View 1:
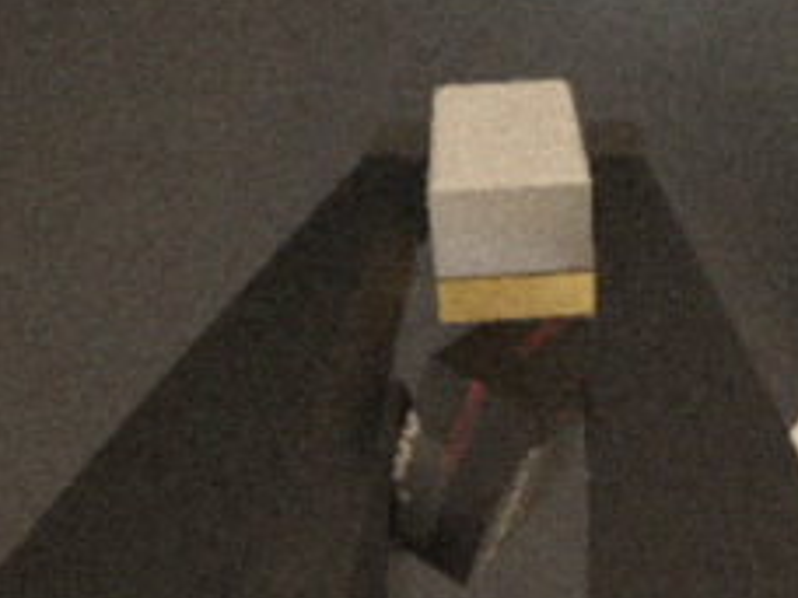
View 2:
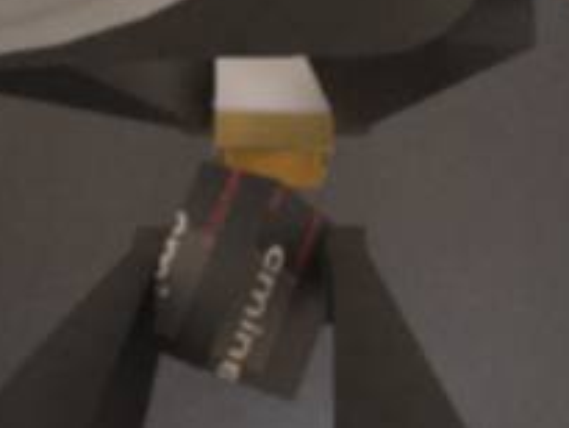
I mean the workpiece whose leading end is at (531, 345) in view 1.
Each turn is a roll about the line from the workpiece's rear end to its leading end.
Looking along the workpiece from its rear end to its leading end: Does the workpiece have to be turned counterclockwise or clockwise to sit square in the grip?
clockwise
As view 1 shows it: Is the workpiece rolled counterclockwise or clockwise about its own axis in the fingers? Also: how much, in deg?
26° clockwise
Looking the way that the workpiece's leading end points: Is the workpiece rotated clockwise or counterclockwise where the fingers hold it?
counterclockwise
